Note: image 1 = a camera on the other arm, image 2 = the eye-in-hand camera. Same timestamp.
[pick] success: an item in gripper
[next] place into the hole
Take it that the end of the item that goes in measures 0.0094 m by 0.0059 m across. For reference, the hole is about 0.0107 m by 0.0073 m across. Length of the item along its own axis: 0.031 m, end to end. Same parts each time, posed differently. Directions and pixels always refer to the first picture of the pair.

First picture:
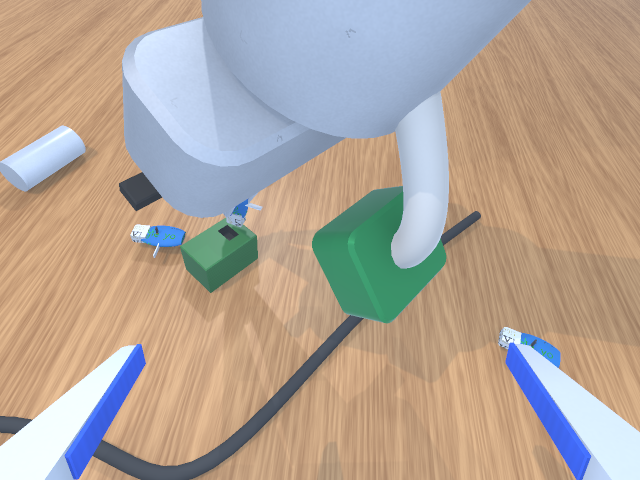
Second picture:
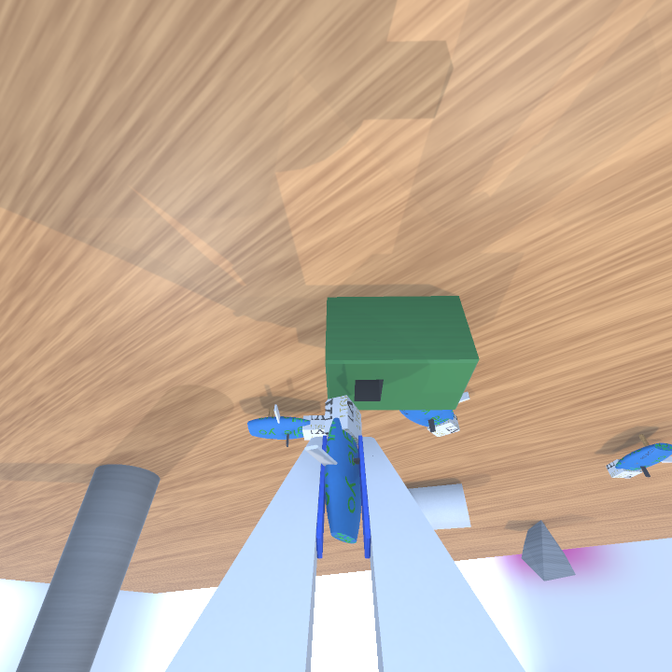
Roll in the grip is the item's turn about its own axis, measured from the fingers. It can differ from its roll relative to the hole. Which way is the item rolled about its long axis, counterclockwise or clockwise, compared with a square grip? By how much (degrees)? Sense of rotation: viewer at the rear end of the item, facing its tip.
Counterclockwise, 23°
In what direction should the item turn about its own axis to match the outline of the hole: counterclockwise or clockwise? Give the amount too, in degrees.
Clockwise, 23°

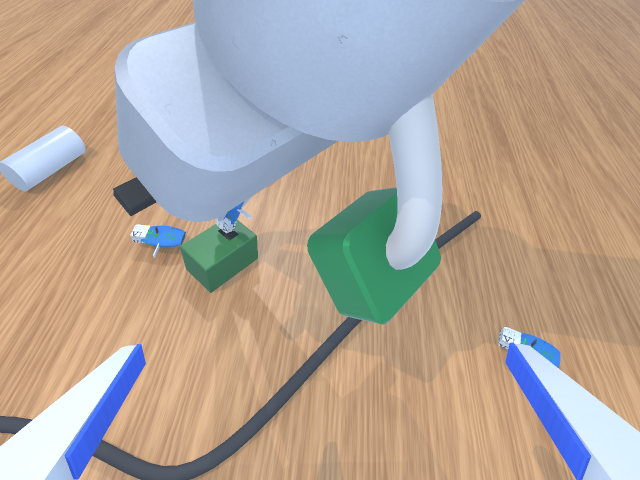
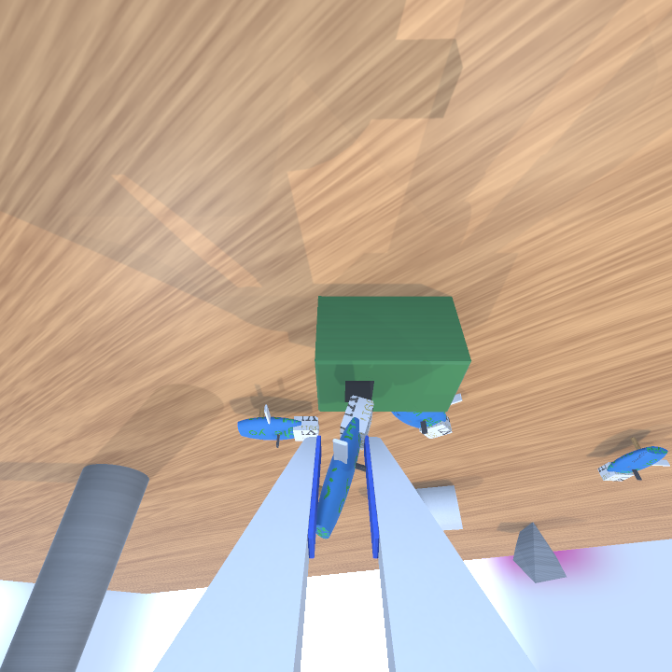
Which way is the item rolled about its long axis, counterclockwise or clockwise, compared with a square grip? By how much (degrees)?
0°
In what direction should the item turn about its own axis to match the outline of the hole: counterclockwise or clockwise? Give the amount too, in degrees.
Clockwise, 1°

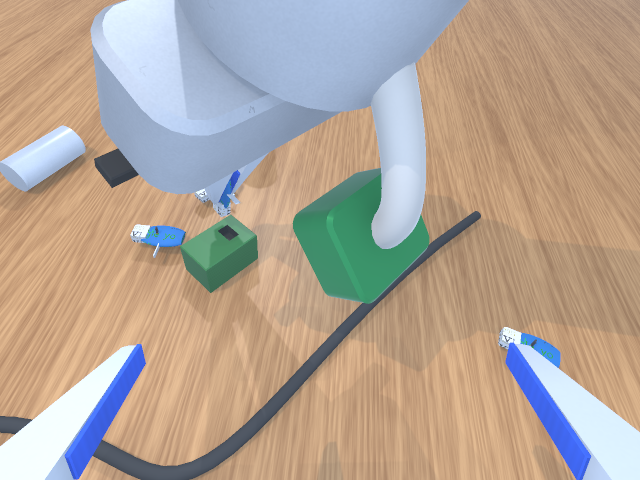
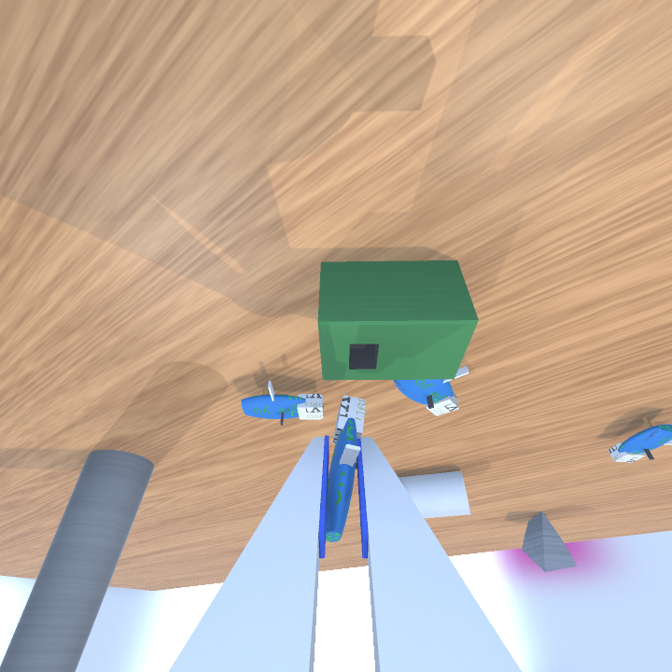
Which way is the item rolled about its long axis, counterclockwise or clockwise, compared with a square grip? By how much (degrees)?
Clockwise, 9°
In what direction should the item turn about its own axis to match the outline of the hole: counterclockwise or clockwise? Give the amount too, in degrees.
Counterclockwise, 9°
